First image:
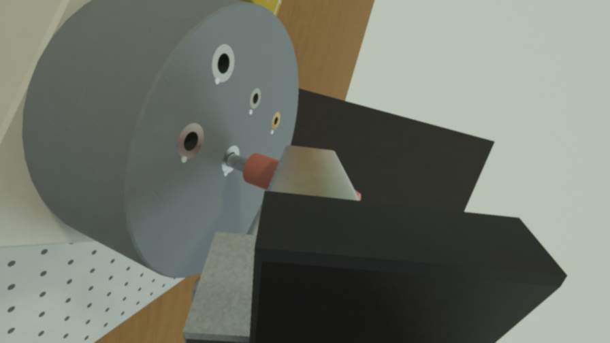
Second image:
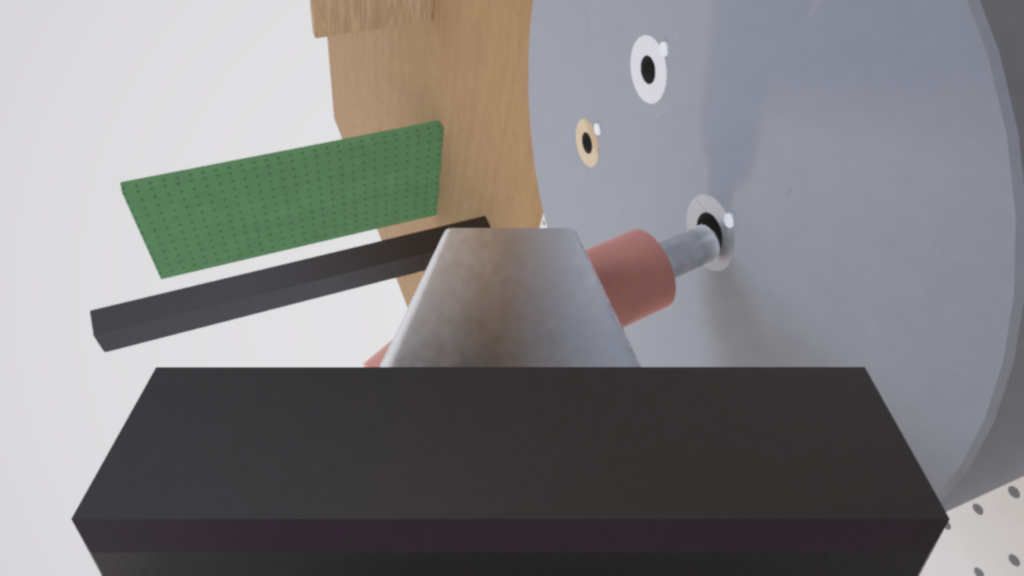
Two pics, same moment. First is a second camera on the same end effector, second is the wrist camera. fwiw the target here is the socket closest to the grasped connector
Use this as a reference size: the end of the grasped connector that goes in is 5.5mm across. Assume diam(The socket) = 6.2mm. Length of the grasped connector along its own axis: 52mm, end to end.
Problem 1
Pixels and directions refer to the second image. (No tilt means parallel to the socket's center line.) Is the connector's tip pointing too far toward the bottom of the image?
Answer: No
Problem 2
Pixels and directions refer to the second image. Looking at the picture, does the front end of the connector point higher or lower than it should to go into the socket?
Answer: higher
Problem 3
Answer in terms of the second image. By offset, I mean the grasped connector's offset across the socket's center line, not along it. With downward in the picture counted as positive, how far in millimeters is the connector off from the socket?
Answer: +1.1 mm
